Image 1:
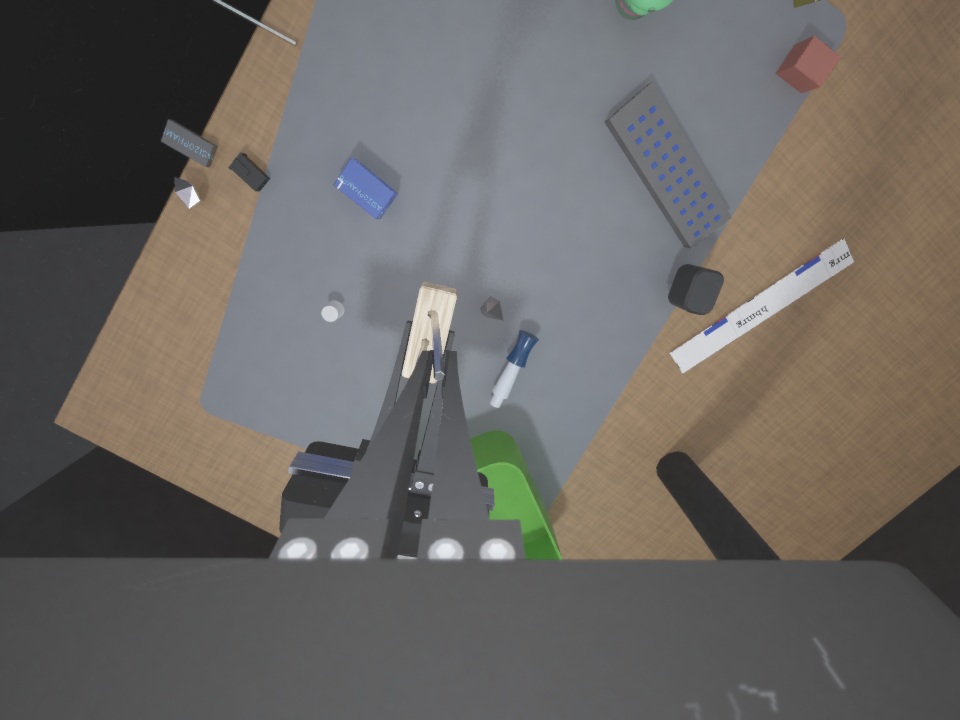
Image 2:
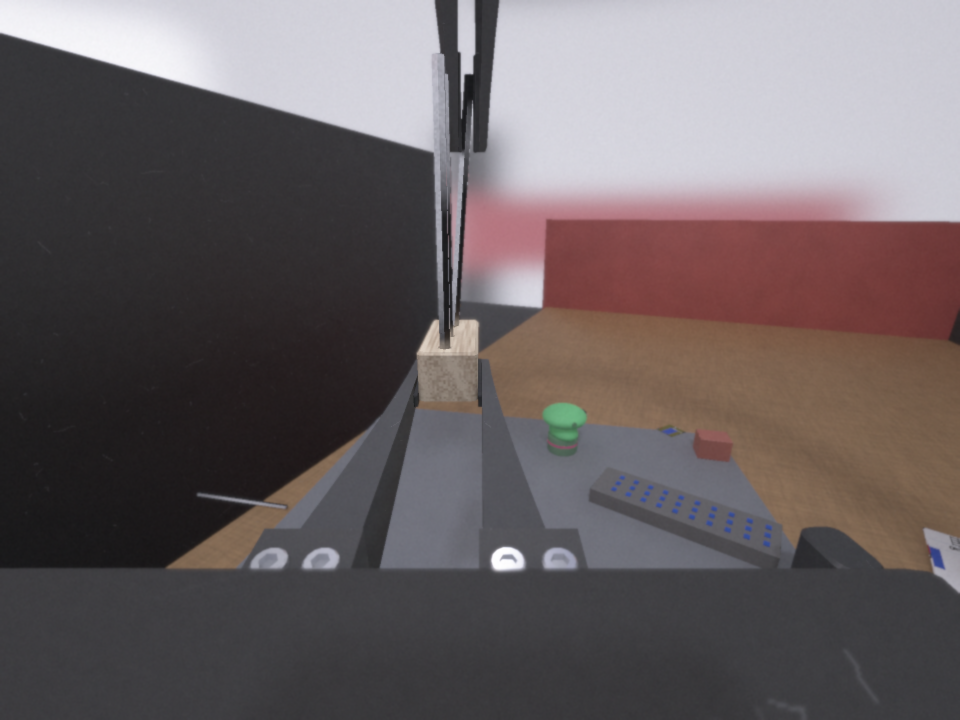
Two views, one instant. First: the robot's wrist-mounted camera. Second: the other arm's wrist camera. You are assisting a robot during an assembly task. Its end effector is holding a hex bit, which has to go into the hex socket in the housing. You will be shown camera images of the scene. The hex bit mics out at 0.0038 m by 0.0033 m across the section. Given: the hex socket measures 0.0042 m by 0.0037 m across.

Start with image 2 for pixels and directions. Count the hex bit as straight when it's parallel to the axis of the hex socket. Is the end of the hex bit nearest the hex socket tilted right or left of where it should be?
left

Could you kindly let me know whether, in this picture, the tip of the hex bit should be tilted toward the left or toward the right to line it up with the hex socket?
The tip should be tilted toward the right.

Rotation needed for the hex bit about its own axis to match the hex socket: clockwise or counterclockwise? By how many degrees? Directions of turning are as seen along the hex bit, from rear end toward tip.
Unclear from this view: somewhere between 5° clockwise and 27° counterclockwise. I'd look again from closer, or from another side.
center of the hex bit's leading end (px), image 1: [434, 314]
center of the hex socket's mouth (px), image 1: [431, 314]
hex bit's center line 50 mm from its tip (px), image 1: [436, 344]
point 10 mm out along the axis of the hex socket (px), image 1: [430, 318]
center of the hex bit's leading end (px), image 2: [454, 325]
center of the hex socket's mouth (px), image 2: [451, 326]
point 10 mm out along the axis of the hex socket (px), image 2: [450, 300]
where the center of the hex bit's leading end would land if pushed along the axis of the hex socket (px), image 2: [454, 325]
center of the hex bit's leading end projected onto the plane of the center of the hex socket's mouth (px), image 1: [434, 313]
